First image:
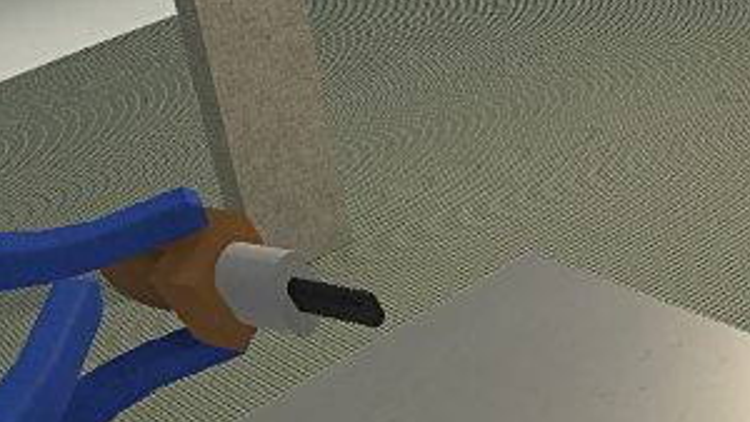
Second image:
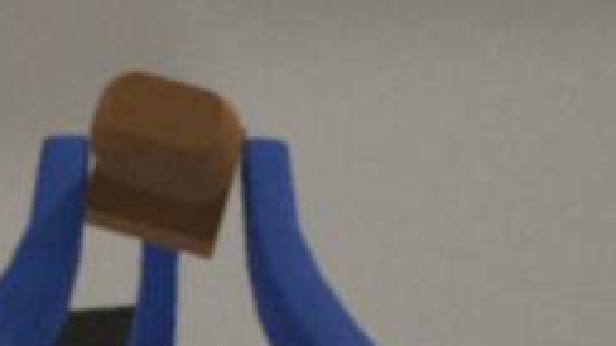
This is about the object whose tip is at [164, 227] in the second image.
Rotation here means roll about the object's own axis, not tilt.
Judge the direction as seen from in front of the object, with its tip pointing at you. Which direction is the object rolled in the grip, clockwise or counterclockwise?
counterclockwise
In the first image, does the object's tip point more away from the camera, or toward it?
toward
